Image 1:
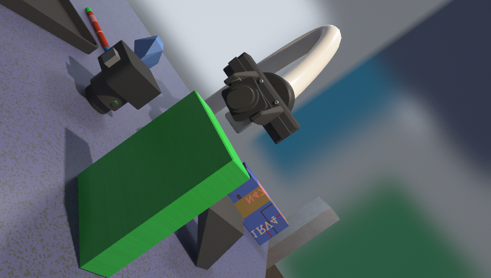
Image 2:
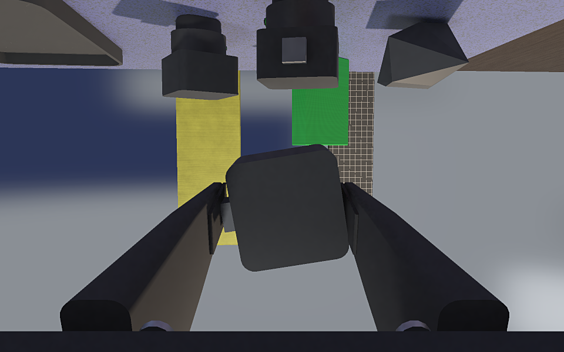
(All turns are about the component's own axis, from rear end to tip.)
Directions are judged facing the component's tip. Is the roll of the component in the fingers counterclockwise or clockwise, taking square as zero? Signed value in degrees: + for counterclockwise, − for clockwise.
-9
